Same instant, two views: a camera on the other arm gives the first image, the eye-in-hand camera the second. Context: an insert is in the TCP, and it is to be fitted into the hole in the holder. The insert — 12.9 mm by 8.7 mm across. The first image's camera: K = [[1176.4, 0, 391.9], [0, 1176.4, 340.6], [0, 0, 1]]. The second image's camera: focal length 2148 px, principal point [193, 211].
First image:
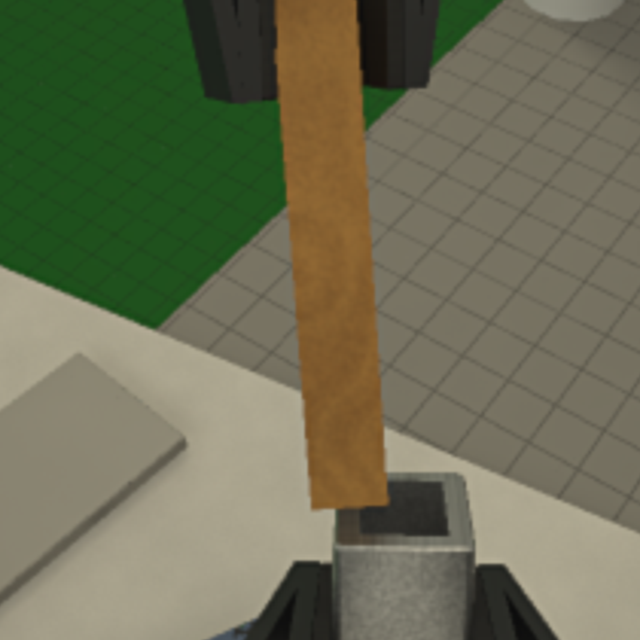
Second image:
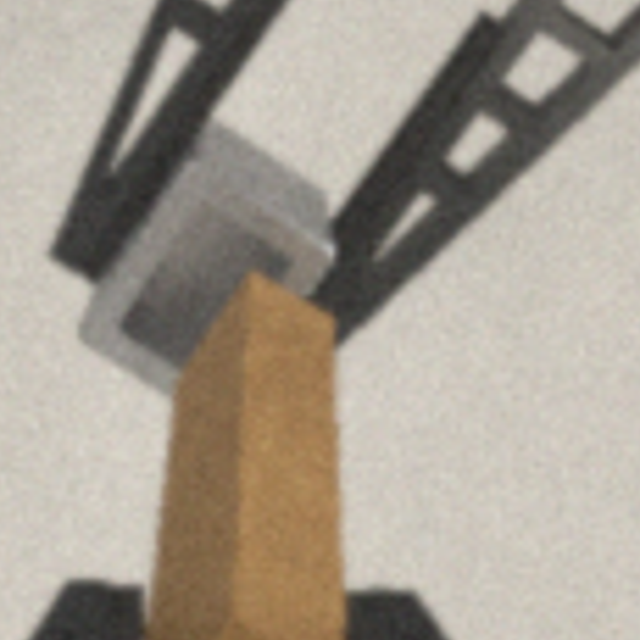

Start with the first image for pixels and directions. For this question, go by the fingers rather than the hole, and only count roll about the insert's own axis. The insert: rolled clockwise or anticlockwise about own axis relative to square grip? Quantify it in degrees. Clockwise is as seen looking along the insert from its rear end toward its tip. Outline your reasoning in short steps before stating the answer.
Across its tip, its midline runs from [312, 492] to [386, 487]
Square in the fingers, that would run from [317, 498] to [381, 482]
So it's rolled about 30° clockwise
Final answer: 30° clockwise
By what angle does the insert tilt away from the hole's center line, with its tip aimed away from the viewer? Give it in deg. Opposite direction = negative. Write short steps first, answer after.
If it were straight, the insert would be seen about 64° from end-on
It's seen about 72° from end-on
Its rear end leans 72 - 64 = 8° away from the viewer, so its tip points toward the viewer
Final answer: -8
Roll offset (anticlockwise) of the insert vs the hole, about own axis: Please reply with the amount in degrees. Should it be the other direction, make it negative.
2
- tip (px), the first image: [349, 490]
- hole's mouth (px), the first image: [403, 506]
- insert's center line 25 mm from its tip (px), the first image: [334, 279]
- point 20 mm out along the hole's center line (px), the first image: [407, 344]
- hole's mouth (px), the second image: [204, 295]
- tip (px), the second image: [253, 349]
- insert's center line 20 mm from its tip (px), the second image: [249, 452]
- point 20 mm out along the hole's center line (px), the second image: [196, 354]
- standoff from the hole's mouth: 1.3 mm
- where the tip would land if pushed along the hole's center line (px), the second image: [253, 346]
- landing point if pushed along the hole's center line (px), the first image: [349, 500]
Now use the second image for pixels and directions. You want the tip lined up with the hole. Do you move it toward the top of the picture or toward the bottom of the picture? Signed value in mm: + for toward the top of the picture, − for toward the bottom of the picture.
4.7
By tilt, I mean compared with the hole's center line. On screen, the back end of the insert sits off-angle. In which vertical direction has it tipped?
Down
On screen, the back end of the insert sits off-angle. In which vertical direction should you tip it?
Up
